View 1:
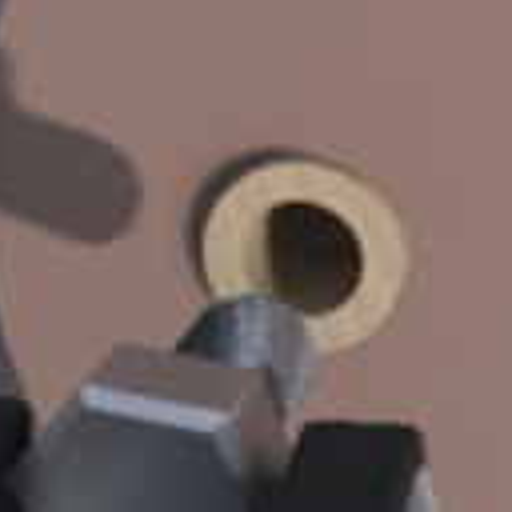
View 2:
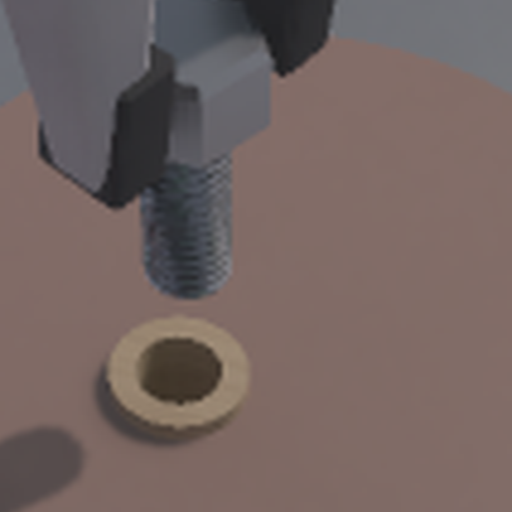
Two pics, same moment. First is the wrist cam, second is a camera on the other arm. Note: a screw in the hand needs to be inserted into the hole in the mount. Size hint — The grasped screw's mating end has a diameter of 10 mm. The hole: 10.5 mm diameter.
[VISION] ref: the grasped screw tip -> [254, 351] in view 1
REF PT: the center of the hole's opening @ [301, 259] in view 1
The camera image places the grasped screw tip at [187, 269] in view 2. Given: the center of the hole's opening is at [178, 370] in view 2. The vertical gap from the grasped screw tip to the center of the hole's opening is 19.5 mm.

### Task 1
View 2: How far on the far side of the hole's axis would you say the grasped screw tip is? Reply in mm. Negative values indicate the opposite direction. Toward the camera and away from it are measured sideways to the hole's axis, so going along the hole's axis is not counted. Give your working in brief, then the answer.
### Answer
View 2: tip at [187, 269], hole at [178, 370]
View 1: tip at [254, 351], hole at [301, 259]
Let g be the gap along the axis, d the offset away from view 2's camera, and s the offset to the right in view 2
s ≈ 1.4 mm
In view 2 it looks 11.2 mm out along the axis: 0.63 g + 0.78 d = 11.2
In view 1 it looks 7.9 mm out along the axis: 0.33 g - 0.91 d + 0.25 s = 7.9
Solving: g = 19.4 mm, d = -1.3 mm
So: -1.3
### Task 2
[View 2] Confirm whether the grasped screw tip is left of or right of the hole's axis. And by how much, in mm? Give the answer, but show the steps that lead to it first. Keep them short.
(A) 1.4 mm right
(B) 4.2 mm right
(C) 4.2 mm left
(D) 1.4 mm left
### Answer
Tip at [187, 269], hole at [178, 370]
Gap along the axis ≈ 19.5 mm
Pushed straight in, it lands at [190, 378]
Its miss has a component of 11.4 px right
Scale that way ≈ 8.36 px/mm
Offset = 11.4 / 8.36 = 1.4 mm
So: A
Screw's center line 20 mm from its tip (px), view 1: [192, 441]
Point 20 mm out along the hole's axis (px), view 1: [253, 330]
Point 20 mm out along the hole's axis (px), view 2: [175, 257]
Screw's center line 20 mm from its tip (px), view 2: [184, 139]
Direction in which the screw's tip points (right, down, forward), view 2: [0.13, 0.74, 0.66]
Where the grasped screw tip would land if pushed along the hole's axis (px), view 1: [301, 280]
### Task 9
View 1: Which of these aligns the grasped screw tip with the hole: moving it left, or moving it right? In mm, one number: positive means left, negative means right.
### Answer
-0.1
